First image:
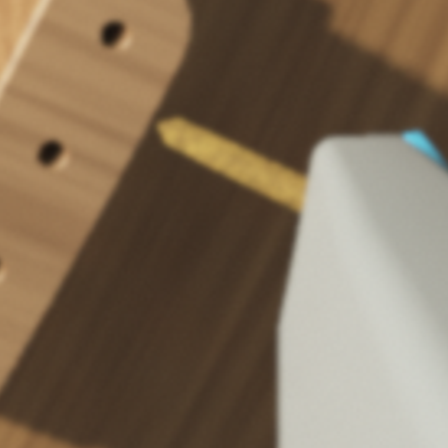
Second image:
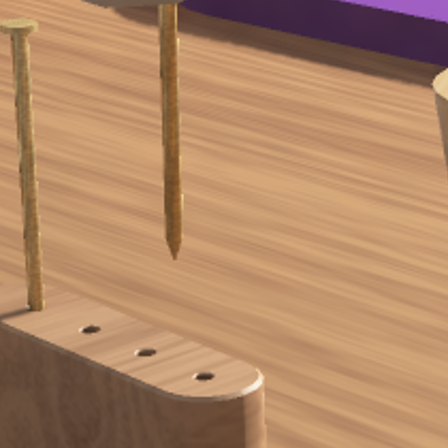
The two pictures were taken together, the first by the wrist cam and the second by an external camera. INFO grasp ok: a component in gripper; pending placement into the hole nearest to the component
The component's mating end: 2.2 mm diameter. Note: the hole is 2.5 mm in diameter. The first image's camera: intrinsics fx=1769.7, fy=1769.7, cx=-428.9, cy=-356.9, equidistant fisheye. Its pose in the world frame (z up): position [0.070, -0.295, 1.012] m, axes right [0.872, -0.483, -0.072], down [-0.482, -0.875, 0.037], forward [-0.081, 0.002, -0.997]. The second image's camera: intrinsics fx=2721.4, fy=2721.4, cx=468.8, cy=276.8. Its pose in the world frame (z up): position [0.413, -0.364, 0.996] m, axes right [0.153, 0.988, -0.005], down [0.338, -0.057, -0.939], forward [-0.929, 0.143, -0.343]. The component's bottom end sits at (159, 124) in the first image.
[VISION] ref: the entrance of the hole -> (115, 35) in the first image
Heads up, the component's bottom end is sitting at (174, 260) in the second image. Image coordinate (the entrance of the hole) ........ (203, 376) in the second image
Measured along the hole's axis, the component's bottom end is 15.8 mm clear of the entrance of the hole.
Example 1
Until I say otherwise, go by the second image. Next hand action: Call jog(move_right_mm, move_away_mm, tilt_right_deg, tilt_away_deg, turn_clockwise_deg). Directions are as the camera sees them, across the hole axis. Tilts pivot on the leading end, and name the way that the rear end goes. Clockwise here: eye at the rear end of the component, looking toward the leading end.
jog(3.1, -1.3, -1, 11, 0)
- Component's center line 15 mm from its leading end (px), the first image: (241, 164)
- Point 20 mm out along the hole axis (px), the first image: (172, 99)
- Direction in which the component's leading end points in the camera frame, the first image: [-0.09, 0.06, 0.99]
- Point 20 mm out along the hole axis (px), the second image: (197, 231)
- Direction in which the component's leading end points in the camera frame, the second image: [-0.03, 0.86, 0.51]
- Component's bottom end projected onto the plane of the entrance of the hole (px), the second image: (179, 373)
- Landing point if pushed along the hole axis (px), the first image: (115, 71)
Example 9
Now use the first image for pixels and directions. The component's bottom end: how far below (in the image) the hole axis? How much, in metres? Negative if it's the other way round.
0.0033
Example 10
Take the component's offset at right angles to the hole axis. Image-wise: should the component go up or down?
Up
